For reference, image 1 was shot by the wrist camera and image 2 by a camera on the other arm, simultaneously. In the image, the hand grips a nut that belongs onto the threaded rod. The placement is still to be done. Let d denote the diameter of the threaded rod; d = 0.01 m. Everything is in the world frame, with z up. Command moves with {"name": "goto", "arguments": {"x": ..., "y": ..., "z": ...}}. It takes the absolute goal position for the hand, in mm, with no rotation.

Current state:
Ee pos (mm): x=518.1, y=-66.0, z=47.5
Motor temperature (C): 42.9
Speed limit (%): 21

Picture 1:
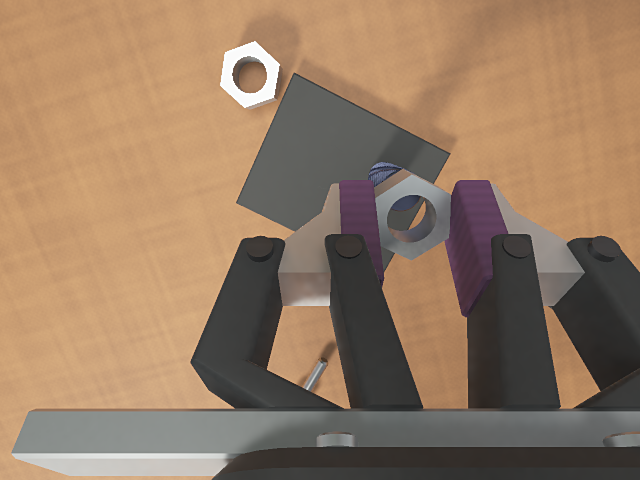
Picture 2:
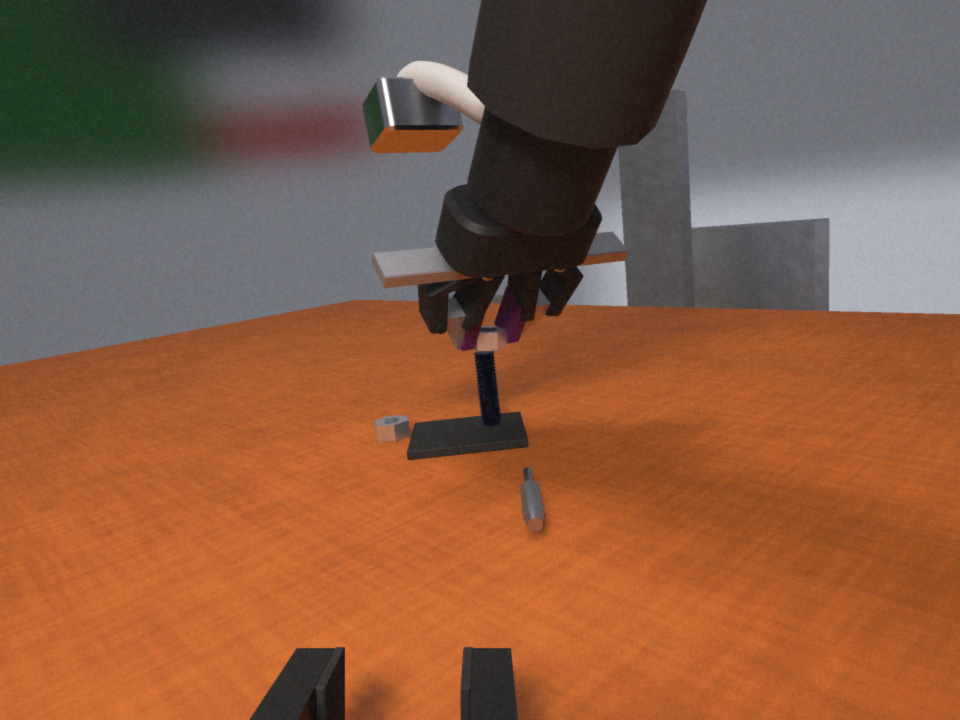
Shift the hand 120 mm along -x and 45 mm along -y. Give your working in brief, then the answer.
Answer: Now at x=518.1, y=-66.0, z=47.5
Move by x=-120.0, y=-45.0, z=0.0
x: 518.1 - 120.0 = 398.1
y: -66.0 - 45.0 = -111.0
z: 47.5 + 0.0 = 47.5
=> {"name": "goto", "arguments": {"x": 398.1, "y": -111.0, "z": 47.5}}
